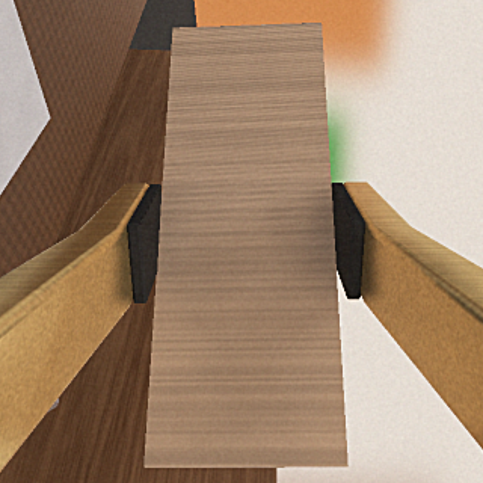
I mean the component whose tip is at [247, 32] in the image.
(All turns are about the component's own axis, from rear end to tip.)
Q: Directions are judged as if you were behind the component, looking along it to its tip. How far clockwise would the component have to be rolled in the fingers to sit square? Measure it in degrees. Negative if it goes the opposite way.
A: 4.4
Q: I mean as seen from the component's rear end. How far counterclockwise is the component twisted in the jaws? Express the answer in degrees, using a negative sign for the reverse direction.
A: 4.4
